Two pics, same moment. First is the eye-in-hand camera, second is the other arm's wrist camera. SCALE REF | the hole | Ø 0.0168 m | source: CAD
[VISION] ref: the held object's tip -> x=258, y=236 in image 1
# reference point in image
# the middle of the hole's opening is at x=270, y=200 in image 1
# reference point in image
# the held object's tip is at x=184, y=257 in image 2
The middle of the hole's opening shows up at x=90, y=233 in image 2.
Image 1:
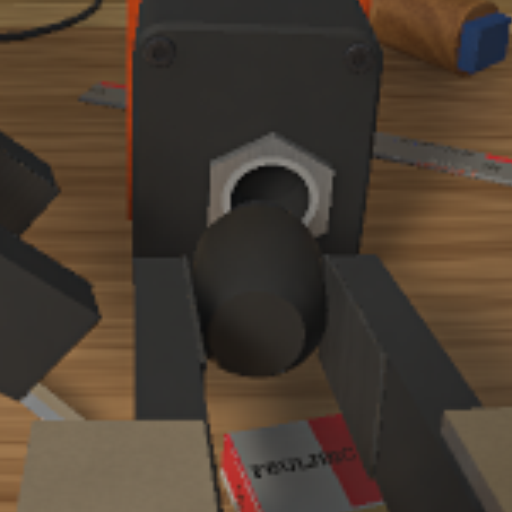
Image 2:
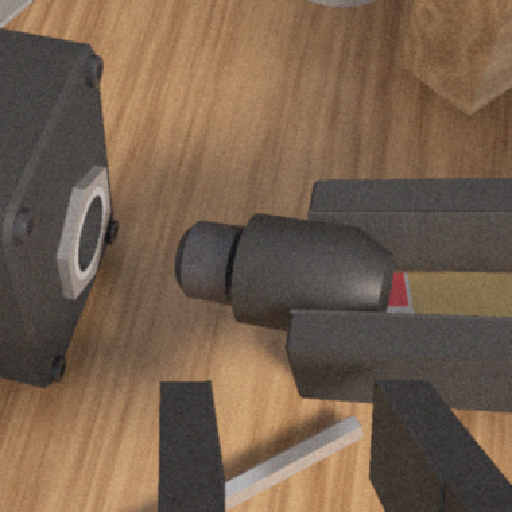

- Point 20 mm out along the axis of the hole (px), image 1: x=277, y=252
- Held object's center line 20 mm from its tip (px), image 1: x=257, y=279
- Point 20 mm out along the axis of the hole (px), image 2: x=180, y=253
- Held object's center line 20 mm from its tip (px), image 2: x=278, y=273
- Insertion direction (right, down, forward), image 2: [-0.96, -0.22, 0.17]
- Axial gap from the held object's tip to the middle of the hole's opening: 22 mm
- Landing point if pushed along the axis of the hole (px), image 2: x=82, y=235
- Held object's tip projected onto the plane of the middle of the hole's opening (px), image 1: x=252, y=180

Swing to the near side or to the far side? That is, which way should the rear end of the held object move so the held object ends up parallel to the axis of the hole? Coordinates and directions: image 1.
Far side

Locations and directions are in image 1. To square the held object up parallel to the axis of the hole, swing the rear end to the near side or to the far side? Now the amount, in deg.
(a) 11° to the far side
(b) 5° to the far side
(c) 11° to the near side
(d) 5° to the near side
a

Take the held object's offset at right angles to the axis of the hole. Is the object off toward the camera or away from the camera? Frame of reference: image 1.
toward the camera

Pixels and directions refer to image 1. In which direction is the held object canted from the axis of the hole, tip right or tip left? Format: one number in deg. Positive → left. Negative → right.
-2

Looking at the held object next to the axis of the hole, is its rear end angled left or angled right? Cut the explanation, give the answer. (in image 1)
Left

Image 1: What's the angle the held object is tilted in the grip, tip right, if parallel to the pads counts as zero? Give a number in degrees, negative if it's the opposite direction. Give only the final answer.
8
